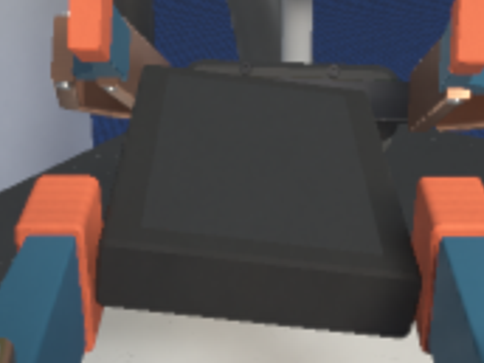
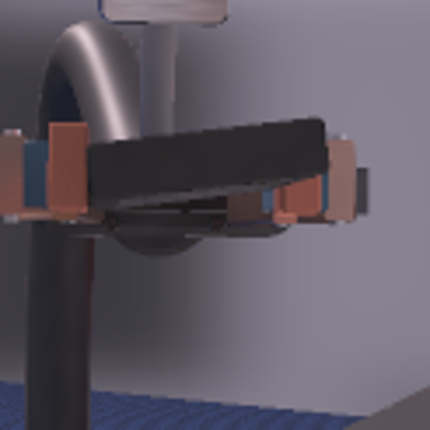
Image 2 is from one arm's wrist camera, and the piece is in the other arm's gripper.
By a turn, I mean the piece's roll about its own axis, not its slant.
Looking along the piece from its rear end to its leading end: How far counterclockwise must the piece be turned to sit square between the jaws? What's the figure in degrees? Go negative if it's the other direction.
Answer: 8
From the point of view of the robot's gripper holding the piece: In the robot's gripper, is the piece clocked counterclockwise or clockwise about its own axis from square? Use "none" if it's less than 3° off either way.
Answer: Clockwise
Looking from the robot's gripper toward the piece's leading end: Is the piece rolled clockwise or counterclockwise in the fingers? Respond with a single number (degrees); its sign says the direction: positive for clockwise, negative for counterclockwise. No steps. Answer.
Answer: 8
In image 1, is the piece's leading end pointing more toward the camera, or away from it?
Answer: Away
